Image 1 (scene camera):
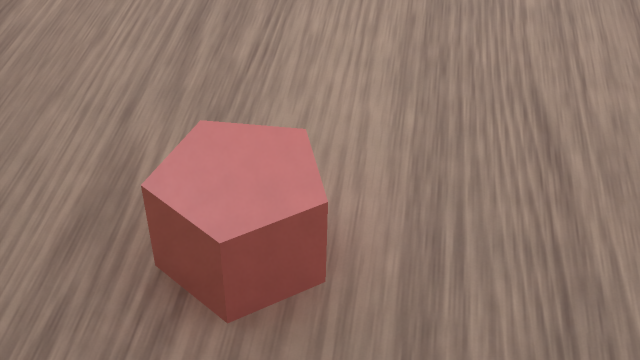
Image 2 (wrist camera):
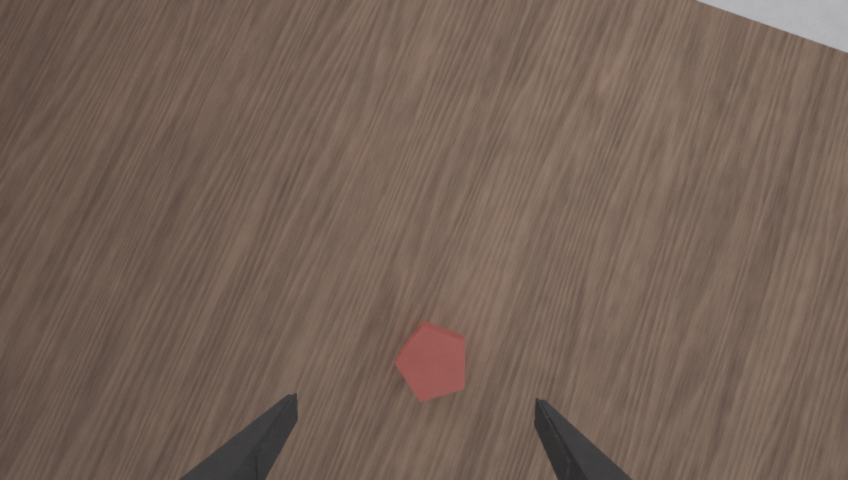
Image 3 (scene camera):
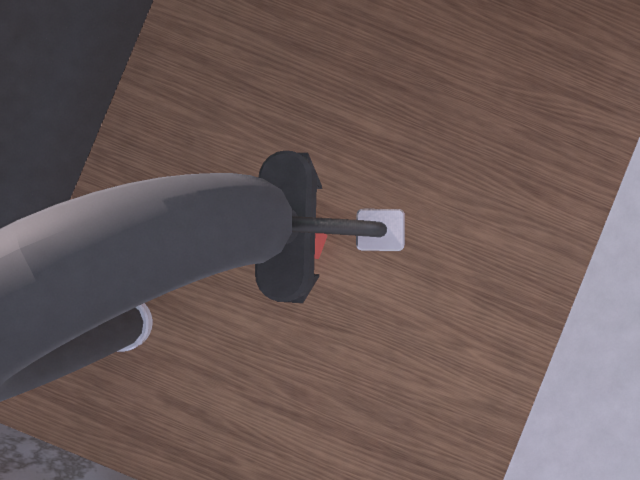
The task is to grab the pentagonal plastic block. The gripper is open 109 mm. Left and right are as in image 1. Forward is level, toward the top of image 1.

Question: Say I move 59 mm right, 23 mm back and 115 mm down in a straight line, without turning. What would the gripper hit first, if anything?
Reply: Nothing
